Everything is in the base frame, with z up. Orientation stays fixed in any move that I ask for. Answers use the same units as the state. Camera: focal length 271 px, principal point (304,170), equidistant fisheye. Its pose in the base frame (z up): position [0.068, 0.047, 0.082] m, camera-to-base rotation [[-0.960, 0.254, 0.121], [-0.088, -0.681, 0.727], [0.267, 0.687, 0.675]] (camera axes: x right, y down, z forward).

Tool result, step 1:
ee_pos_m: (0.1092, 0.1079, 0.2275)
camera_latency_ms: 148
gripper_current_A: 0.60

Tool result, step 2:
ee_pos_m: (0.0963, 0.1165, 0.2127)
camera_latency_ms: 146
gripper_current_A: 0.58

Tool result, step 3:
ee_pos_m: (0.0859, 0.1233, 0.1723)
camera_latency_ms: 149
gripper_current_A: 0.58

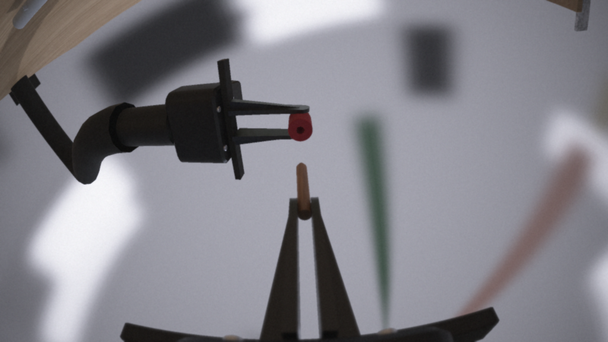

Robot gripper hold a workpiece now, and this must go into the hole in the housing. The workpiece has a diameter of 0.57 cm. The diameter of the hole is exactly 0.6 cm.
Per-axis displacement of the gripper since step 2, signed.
(-0.0104, 0.0068, -0.0404)
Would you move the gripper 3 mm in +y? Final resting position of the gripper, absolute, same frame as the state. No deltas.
(0.0859, 0.1263, 0.1723)
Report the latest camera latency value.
149 ms
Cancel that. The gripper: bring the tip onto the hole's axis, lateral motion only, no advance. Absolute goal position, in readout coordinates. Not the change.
(0.0868, 0.1224, 0.1761)
